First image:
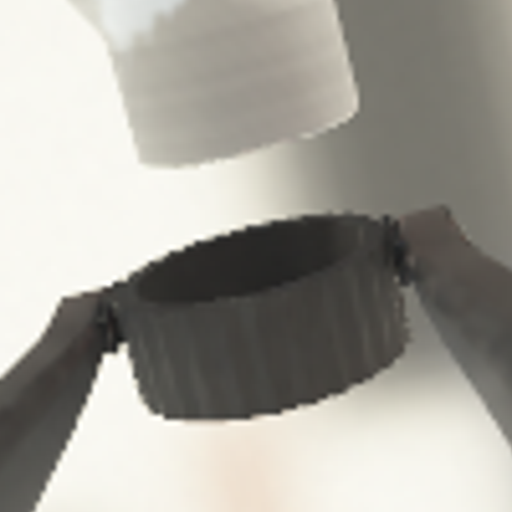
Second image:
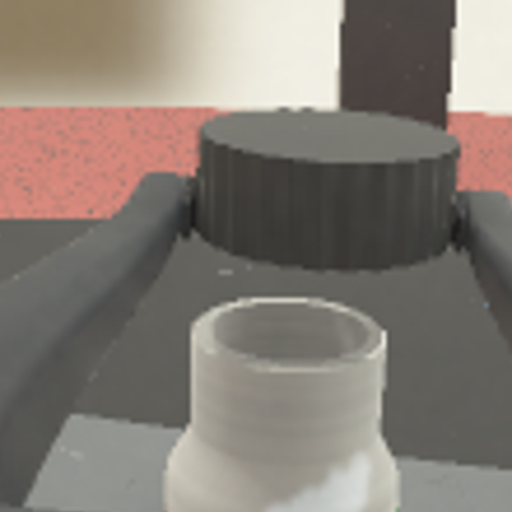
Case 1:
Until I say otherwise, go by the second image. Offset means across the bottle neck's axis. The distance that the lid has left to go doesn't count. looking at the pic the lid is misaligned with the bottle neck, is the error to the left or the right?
to the right

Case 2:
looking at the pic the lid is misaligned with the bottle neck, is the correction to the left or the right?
to the left
